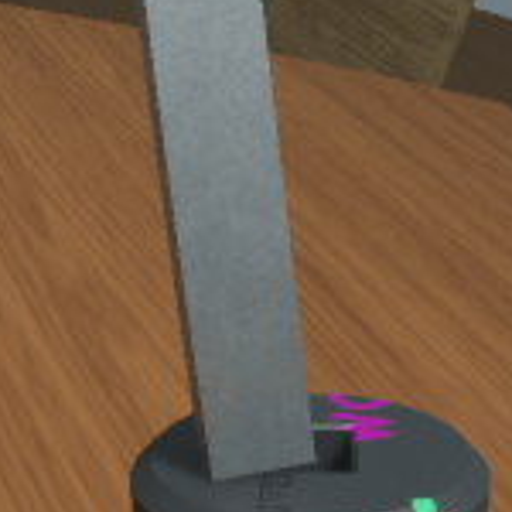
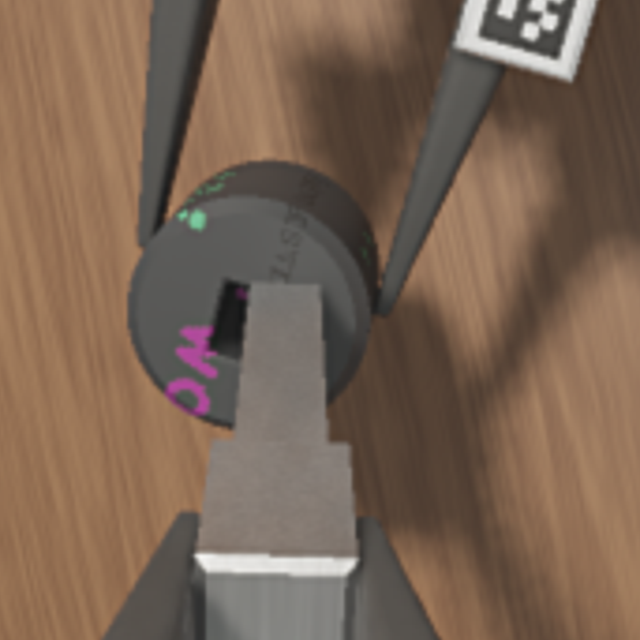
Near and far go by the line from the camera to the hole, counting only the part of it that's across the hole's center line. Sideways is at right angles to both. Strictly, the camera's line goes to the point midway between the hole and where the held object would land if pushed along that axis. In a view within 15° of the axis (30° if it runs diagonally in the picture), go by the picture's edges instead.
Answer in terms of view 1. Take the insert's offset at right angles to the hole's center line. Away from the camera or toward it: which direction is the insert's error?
Toward the camera.
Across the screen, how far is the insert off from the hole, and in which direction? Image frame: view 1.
4 mm to the left
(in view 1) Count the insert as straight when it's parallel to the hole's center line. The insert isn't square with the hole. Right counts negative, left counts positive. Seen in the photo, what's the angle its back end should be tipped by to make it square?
-6°
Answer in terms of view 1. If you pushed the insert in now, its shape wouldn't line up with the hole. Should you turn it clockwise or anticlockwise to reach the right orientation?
Turn it clockwise.
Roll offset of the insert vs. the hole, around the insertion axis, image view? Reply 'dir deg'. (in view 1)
ccw 13
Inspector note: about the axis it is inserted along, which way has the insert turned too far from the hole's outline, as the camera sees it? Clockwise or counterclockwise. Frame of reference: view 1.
counterclockwise
